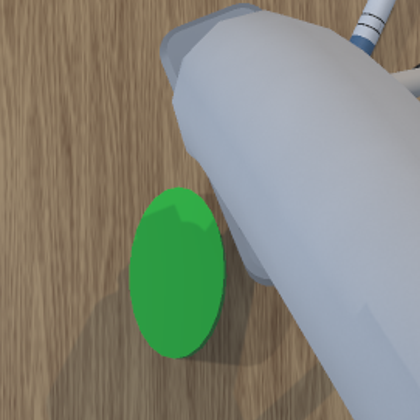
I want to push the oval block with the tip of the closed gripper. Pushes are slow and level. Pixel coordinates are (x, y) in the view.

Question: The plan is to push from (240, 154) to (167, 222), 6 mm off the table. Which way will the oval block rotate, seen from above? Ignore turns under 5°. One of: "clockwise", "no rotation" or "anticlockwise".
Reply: anticlockwise
